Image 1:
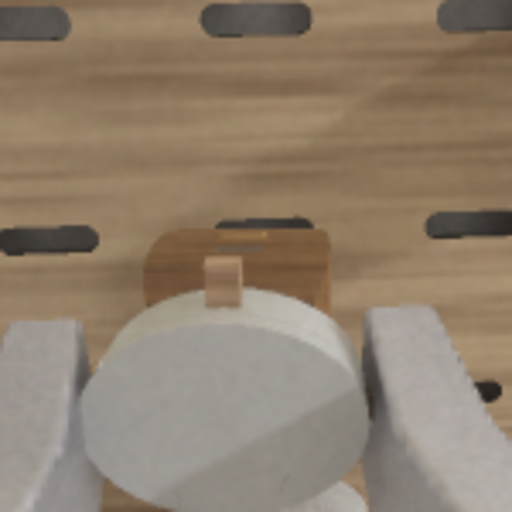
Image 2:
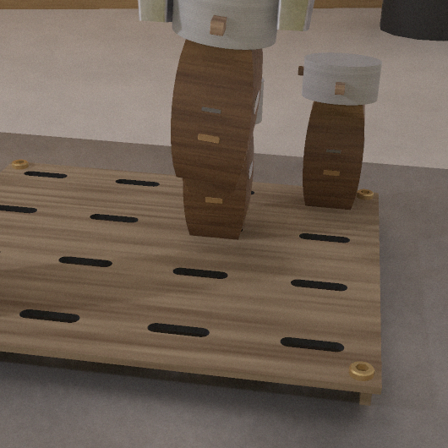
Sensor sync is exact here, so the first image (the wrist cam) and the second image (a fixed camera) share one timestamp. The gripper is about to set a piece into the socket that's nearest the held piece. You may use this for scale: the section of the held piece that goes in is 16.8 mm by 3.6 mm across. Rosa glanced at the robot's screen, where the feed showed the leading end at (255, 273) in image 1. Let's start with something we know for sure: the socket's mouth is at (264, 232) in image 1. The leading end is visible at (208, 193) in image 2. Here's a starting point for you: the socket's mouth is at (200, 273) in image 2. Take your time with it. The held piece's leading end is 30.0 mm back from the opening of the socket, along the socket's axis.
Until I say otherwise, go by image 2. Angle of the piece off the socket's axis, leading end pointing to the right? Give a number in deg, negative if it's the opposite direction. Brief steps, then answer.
Leading end at (208, 193)
50 mm back along its center line: (223, 33)
If it were straight, that would be at (212, 24)
The difference has a component of 11.8 px to the right
At about 3.69 px/mm, that's 11.8 / 3.69 = 3.2 mm
Its back end leans asin(3.2 / 50) = 4° that way, so its leading end points to the left
Final answer: -4
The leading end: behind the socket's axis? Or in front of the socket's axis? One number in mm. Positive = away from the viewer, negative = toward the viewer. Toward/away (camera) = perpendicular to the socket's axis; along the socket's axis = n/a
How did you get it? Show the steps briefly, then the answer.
Image 2: leading end at (208, 193), socket at (200, 273)
Image 1: leading end at (255, 273), socket at (264, 232)
Let g be the gap along the axis, d the offset away from image 2's camera, and s the offset to the right in image 2
s ≈ 2.1 mm
In image 2 it looks 24.4 mm out along the axis: 0.88 g + 0.47 d = 24.4
In image 1 it looks 5.9 mm out along the axis: 0.33 g + 0.94 d + 0.04 s = 5.9
Solving: g = 30.1 mm, d = -4.4 mm
Final answer: -4.4
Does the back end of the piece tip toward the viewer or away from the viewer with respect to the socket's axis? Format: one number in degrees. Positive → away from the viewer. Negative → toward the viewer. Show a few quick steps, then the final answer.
If it were straight, the piece would be seen about 67° from end-on
It's seen about 58° from end-on
Its back end leans 67 - 58 = 9° toward the viewer, so its leading end points away from the viewer
Final answer: -9
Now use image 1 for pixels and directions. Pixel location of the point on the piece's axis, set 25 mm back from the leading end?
(246, 316)
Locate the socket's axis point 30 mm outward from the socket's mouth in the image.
(274, 295)
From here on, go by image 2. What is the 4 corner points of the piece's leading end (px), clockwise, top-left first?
(188, 187), (230, 194), (228, 199), (186, 192)
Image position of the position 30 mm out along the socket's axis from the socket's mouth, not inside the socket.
(201, 187)
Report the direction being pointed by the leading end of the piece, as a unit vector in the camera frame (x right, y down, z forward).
[-0.10, 0.77, 0.63]
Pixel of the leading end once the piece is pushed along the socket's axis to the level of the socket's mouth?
(206, 279)
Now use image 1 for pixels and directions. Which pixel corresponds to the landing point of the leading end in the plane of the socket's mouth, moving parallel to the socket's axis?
(248, 212)
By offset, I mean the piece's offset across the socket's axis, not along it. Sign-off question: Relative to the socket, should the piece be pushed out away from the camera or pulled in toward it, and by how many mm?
Out away from the camera, 4.1 mm
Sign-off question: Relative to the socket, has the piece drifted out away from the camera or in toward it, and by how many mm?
In toward the camera, 4.1 mm
